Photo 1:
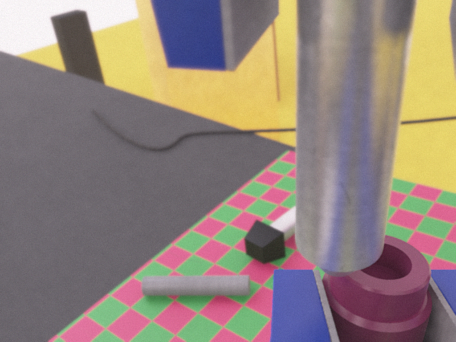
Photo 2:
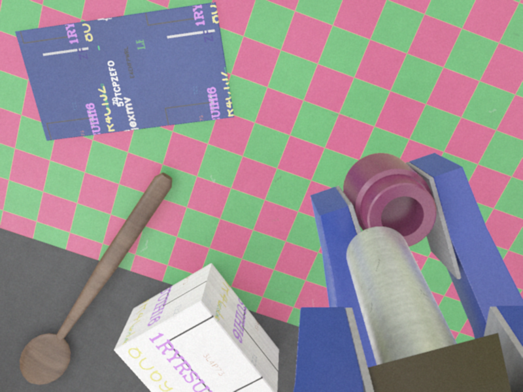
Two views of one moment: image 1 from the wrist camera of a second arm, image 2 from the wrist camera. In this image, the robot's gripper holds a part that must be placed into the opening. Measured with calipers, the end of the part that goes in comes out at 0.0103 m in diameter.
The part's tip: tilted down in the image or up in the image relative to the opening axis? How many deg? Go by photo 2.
6° up
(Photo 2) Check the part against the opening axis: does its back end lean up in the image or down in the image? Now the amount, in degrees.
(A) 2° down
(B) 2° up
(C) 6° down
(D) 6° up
C
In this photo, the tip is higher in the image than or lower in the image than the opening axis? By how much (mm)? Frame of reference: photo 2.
5.8 mm lower
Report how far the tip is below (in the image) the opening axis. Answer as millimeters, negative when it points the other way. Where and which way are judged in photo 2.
5.8
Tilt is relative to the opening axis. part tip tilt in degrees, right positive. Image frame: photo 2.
3
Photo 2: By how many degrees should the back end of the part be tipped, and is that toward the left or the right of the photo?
3°, toward the right.
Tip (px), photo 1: (336, 263)
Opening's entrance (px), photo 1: (381, 260)
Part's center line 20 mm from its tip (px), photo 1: (343, 167)
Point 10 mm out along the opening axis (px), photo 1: (390, 214)
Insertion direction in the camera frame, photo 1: [0.00, 0.87, 0.49]
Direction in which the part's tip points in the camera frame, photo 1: [0.07, 0.83, 0.56]
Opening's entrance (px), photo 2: (402, 216)
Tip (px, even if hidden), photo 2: (372, 242)
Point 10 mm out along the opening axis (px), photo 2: (415, 232)
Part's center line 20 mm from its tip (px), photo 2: (390, 289)
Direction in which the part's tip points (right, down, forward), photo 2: [-0.01, -0.41, 0.91]
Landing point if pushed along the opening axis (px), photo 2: (371, 239)
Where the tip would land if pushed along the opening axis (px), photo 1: (335, 271)
